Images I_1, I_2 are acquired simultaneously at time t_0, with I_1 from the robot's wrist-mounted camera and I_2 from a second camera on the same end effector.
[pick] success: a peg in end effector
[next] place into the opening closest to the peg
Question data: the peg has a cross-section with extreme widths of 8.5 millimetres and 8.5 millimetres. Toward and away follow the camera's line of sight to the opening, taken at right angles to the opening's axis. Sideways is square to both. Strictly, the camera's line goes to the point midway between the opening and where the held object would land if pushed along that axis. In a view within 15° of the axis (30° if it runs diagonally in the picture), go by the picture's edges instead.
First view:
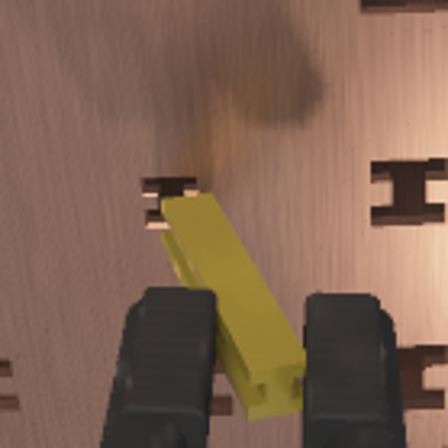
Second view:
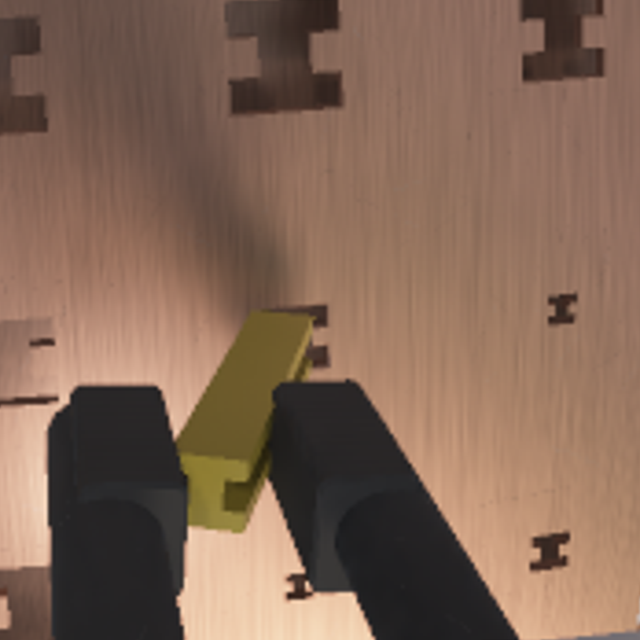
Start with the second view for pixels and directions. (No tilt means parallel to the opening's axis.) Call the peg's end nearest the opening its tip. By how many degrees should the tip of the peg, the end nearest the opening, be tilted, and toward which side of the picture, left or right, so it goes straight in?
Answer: 17° to the left
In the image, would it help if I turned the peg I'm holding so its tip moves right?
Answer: No
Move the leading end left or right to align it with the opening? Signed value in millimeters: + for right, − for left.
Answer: 2
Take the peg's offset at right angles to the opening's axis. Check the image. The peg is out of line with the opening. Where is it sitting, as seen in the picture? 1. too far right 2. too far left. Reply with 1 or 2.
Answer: 2
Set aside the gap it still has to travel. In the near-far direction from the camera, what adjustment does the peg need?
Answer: Move it farther from the camera.
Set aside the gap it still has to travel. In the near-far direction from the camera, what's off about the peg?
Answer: It's too near the camera.
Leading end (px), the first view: (186, 218)
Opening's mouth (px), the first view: (171, 201)
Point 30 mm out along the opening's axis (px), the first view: (153, 307)
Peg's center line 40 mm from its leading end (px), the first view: (263, 361)
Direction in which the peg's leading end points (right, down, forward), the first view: [-0.21, -0.44, 0.87]
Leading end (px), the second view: (281, 342)
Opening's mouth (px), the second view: (295, 339)
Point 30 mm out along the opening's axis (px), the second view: (342, 423)
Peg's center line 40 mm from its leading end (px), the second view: (220, 466)
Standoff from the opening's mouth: 4 mm
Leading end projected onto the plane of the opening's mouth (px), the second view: (276, 333)
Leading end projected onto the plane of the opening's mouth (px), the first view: (188, 206)
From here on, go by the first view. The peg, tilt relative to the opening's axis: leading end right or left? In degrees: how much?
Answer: Left, 19°
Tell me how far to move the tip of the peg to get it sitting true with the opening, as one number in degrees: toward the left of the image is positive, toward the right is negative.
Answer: -19°
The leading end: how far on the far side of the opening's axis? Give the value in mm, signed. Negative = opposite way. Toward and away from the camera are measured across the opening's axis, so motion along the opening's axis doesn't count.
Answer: 0
